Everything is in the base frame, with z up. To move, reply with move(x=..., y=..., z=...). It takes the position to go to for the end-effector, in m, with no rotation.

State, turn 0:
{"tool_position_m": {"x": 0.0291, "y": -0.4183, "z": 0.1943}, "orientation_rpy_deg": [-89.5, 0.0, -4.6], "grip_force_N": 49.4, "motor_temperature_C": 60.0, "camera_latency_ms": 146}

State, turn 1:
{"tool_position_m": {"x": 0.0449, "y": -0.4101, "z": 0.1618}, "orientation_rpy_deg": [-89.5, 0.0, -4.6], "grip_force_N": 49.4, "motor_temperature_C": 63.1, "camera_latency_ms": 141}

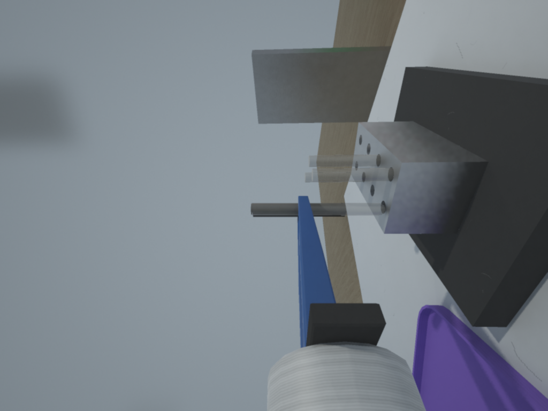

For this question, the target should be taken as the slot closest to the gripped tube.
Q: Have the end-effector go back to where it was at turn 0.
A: move(x=0.0291, y=-0.4183, z=0.1943)

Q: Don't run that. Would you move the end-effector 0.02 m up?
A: move(x=0.0449, y=-0.4101, z=0.1818)
